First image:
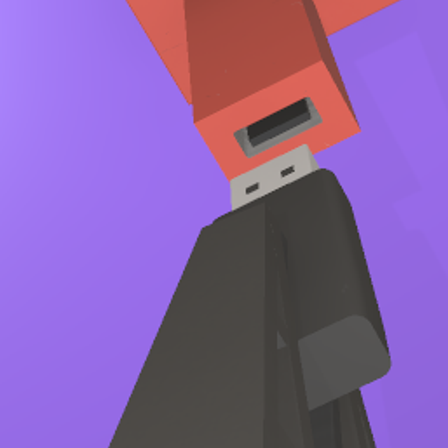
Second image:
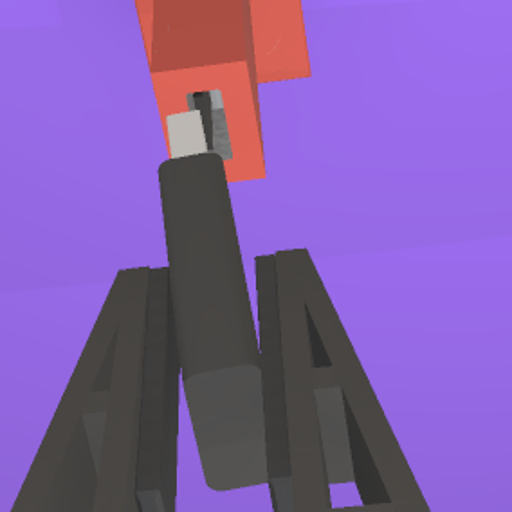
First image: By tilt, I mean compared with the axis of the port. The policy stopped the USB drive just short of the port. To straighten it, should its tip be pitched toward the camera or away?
Its tip should be pitched toward the camera.

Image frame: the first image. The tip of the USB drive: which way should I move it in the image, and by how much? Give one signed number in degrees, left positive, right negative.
2°

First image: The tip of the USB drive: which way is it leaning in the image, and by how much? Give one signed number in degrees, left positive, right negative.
-2°

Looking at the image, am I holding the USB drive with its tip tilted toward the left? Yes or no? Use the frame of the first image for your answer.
No

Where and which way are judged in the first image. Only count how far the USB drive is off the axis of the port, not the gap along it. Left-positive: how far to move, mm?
-1.8 mm

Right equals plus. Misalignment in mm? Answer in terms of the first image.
-1.8 mm

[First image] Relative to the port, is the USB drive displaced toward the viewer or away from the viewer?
Away from the viewer
